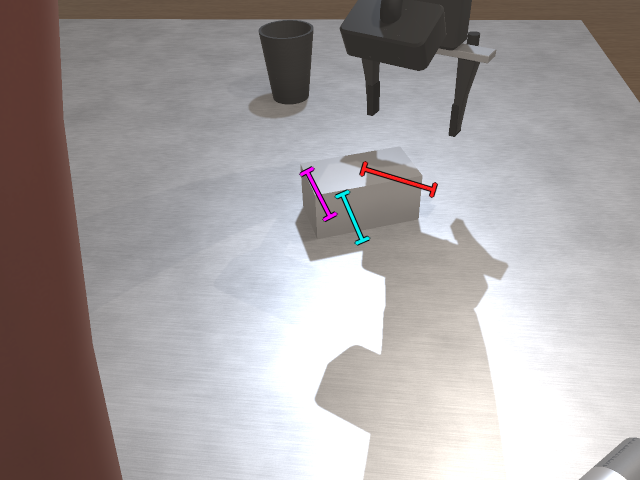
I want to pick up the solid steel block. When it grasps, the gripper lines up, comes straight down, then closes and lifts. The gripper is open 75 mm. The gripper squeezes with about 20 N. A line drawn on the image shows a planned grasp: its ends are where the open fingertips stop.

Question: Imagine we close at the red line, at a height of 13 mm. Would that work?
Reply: No.
